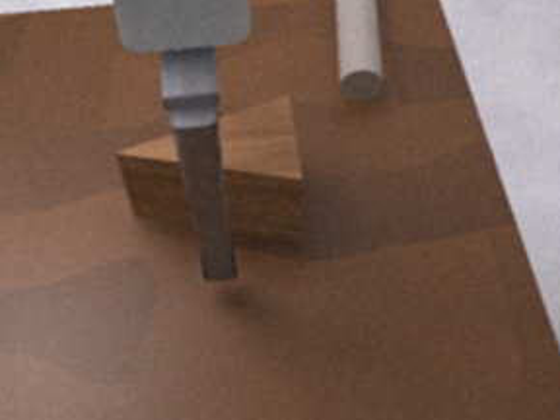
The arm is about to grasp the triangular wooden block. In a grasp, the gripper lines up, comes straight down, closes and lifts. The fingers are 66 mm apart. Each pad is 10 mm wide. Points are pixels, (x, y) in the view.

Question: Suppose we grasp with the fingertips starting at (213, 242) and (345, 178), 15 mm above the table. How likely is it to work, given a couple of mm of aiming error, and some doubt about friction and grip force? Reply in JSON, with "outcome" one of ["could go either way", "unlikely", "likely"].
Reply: {"outcome": "could go either way"}
